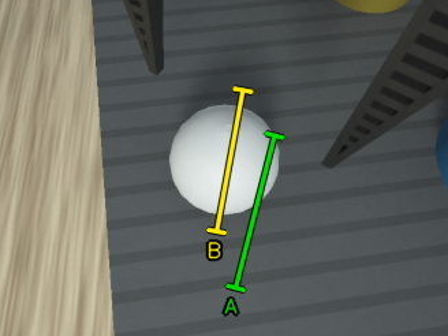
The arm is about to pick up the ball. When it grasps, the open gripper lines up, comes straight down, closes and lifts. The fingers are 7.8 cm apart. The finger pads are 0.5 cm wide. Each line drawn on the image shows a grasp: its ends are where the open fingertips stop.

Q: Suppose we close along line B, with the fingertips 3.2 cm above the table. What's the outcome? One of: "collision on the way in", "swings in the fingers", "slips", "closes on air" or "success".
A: success
